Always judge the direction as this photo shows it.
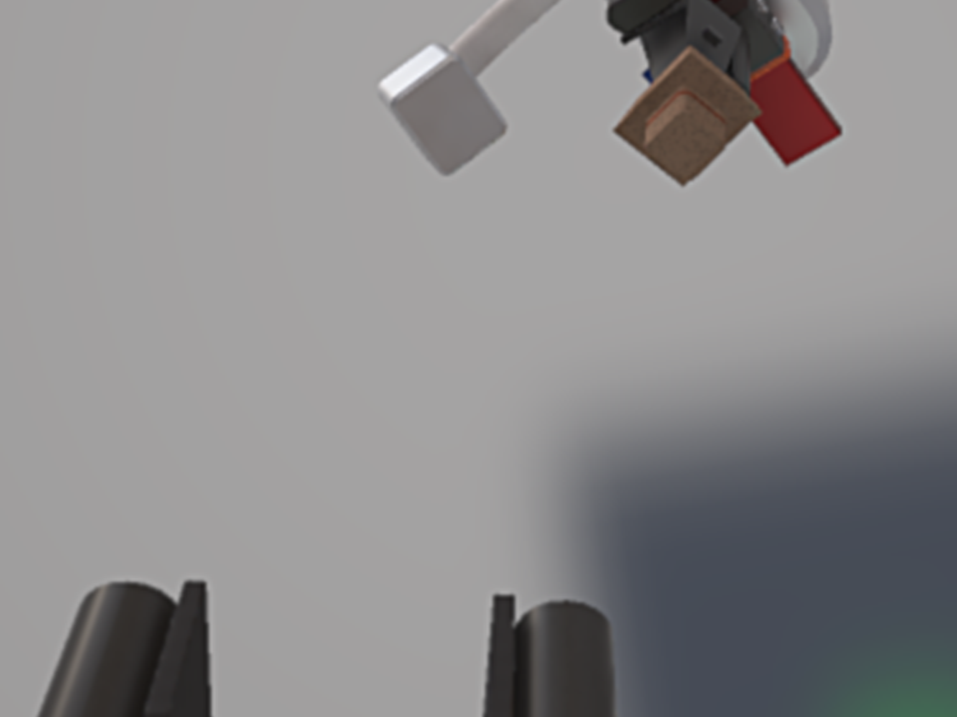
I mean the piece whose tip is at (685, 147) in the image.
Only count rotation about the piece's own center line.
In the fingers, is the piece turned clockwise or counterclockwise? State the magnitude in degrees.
13.1 deg counterclockwise

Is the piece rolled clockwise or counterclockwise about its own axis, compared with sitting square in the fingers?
counterclockwise
